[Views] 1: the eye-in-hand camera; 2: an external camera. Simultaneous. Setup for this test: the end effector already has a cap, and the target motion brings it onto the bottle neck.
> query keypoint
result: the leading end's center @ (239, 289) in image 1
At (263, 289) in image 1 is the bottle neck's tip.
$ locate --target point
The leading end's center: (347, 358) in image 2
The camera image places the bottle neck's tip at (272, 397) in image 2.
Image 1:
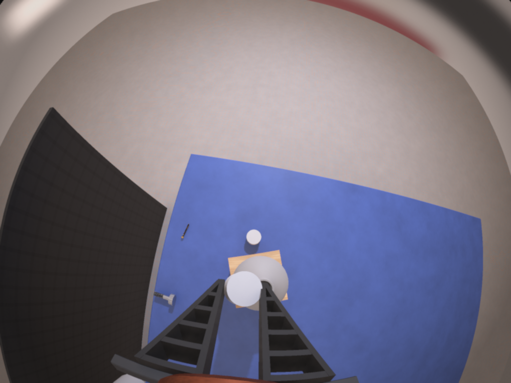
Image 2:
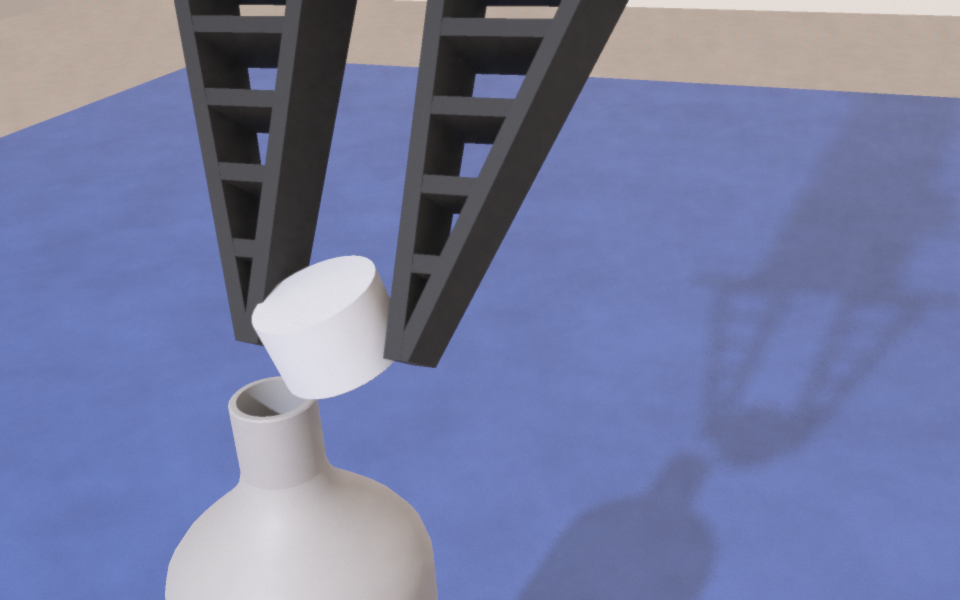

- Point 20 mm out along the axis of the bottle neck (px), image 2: (256, 302)
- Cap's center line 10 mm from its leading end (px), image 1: (243, 288)
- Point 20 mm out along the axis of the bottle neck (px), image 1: (265, 293)
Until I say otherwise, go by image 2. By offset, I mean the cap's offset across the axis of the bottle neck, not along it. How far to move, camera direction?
9 mm away from the camera.
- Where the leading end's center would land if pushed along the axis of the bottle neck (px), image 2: (354, 410)
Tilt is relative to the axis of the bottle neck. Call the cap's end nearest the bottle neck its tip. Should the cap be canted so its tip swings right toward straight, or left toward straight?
Left
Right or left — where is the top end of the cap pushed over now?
It is pushed over to the left.
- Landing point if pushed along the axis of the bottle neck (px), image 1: (240, 287)
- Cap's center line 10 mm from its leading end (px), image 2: (323, 313)
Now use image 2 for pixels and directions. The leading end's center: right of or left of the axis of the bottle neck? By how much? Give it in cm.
Right, 1.4 cm
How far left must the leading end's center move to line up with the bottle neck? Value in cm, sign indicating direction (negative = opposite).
1.4
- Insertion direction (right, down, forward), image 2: [0.06, 0.90, 0.44]
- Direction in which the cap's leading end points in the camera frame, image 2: [0.35, 0.81, 0.47]
